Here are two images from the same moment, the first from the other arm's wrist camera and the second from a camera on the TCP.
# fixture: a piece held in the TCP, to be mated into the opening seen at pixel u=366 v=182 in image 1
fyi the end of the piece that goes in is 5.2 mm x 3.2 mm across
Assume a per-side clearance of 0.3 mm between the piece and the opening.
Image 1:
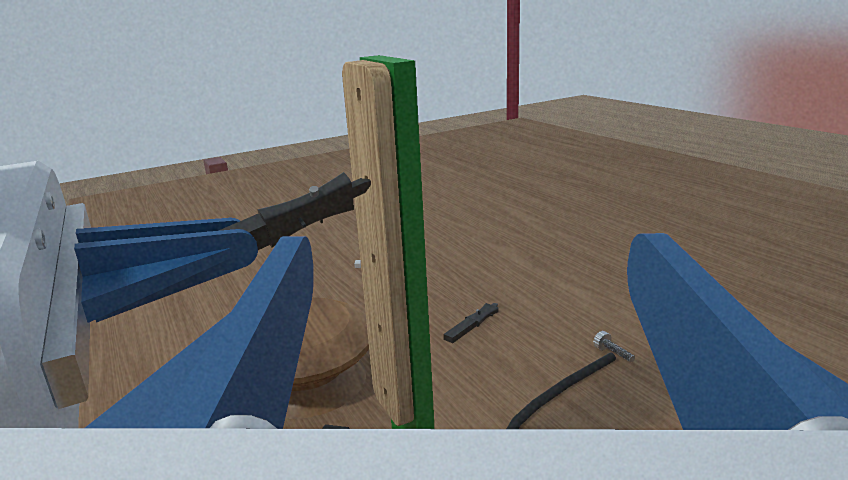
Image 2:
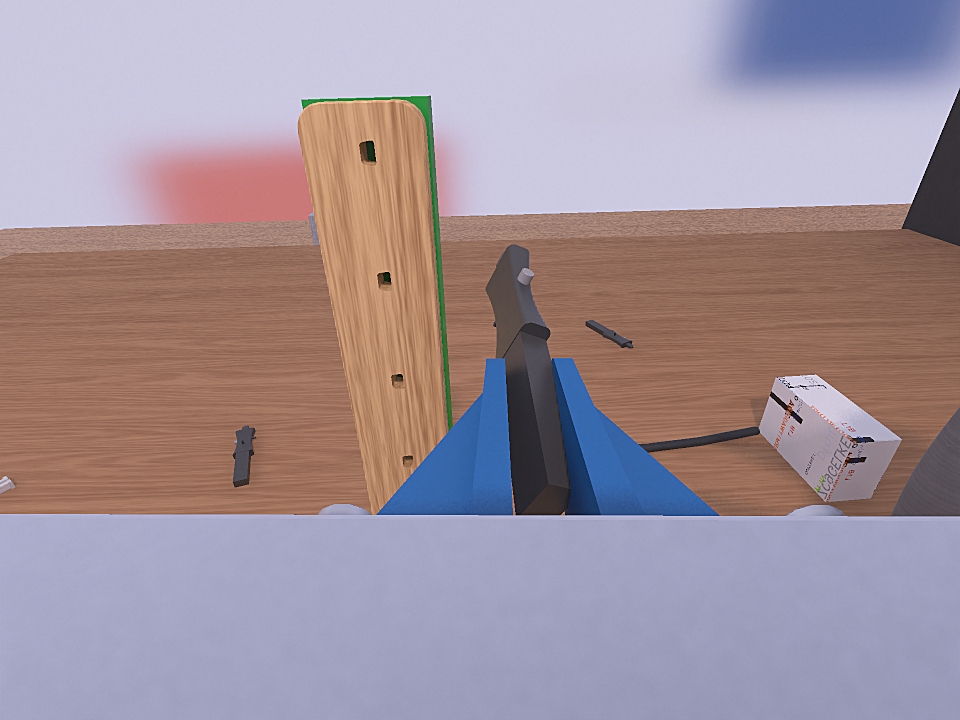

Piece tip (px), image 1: (370, 181)
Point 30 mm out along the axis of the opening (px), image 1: (293, 196)
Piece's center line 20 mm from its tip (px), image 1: (316, 205)
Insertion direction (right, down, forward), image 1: [0.89, -0.22, 0.39]
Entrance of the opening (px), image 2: (384, 281)
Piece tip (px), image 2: (503, 255)
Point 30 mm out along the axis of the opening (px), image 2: (358, 327)
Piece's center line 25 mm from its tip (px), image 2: (514, 313)
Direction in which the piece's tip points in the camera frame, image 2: [-0.05, -0.66, 0.75]
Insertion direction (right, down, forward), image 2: [0.03, -0.50, 0.87]
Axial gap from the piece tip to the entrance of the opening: 12.0 mm
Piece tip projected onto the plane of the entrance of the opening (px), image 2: (503, 241)
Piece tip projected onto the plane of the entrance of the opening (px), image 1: (402, 175)
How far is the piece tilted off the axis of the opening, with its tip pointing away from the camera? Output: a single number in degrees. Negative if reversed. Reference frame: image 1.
0.4
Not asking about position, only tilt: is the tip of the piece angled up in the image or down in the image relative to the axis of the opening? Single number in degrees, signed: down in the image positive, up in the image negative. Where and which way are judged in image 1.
-12.1
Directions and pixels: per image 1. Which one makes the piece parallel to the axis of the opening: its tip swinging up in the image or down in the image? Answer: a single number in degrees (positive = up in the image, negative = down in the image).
-12.1
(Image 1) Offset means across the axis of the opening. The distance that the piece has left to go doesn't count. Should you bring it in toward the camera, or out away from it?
Out away from it
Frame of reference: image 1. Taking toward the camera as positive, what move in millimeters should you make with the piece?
-35.8 mm
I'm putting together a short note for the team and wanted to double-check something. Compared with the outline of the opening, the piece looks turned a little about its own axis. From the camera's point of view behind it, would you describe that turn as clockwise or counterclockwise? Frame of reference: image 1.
Clockwise
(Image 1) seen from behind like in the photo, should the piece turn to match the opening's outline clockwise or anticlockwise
anticlockwise
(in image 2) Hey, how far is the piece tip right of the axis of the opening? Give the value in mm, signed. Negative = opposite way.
28.6
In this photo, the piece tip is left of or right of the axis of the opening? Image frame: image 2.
Right
